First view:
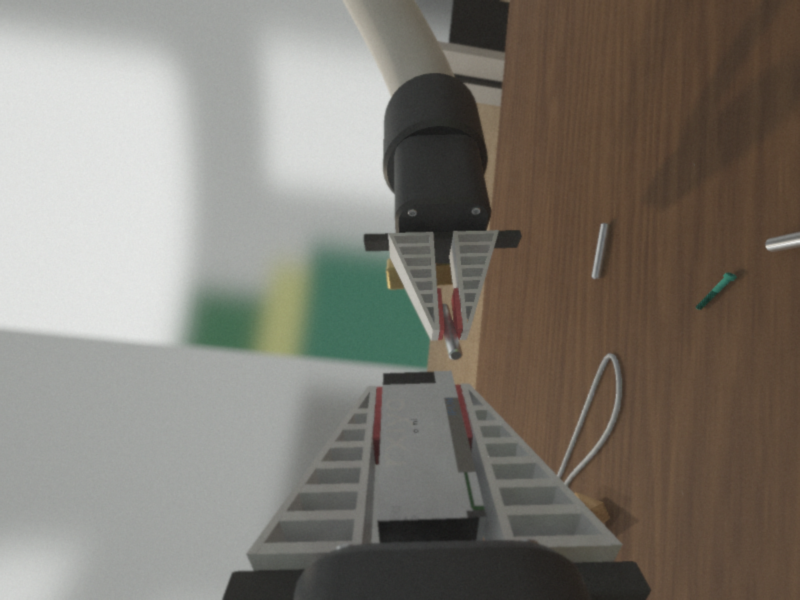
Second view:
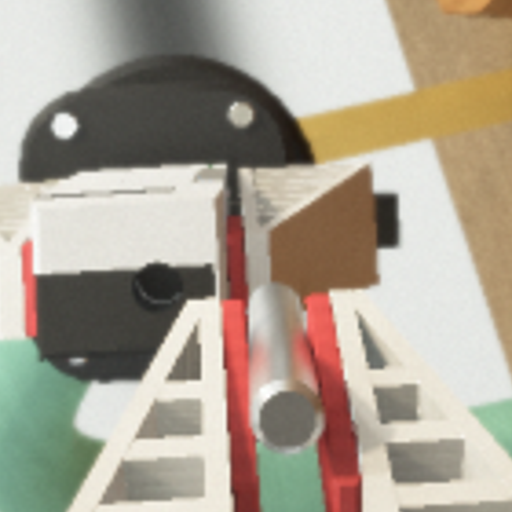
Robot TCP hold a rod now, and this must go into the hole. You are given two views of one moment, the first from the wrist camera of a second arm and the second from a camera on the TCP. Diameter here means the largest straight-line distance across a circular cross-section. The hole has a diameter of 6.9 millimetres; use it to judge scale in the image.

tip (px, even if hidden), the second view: [274, 307]
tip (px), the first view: [455, 355]
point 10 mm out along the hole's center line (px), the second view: [152, 300]
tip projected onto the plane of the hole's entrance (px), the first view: [464, 386]
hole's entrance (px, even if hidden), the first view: [426, 387]
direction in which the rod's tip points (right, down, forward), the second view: [0.02, 0.03, 1.00]
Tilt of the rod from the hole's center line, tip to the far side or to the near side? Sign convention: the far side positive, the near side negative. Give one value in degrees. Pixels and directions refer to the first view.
2.2
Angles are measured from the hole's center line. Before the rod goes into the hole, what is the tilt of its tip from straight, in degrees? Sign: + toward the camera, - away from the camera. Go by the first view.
-2.2°
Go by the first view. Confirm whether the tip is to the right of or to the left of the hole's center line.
right
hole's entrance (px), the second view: [157, 287]
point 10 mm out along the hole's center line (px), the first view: [424, 371]
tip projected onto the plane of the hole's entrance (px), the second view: [270, 280]
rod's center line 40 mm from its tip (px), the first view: [443, 310]
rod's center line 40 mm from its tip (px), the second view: [286, 409]
